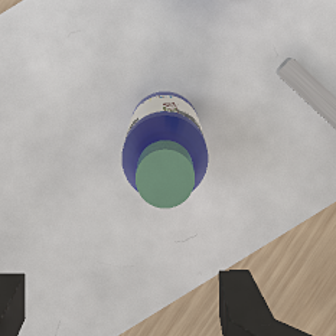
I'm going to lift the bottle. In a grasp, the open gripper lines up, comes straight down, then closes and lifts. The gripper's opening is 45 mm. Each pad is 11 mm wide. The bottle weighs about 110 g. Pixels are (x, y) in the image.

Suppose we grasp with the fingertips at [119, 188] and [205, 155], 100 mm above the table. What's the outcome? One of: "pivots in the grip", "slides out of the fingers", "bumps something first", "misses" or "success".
success
